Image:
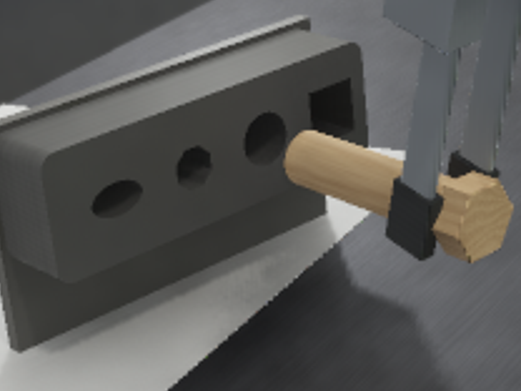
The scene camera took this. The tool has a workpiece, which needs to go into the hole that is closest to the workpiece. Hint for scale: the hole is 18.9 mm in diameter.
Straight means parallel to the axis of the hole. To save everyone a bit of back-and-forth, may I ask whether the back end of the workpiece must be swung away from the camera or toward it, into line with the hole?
Toward

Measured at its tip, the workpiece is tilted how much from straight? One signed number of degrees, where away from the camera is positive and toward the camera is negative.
-2°

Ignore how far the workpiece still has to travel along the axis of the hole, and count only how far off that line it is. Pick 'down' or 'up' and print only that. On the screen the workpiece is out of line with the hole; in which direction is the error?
down

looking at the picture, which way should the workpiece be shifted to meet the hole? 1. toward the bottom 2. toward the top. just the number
2
